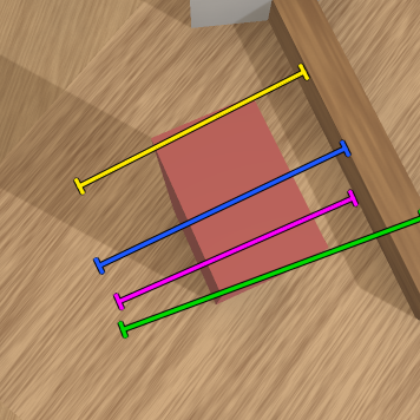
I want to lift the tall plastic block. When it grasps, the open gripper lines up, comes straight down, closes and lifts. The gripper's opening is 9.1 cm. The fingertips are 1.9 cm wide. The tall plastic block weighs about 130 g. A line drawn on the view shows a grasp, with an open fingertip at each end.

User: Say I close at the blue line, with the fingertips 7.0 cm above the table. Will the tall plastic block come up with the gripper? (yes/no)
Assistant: yes
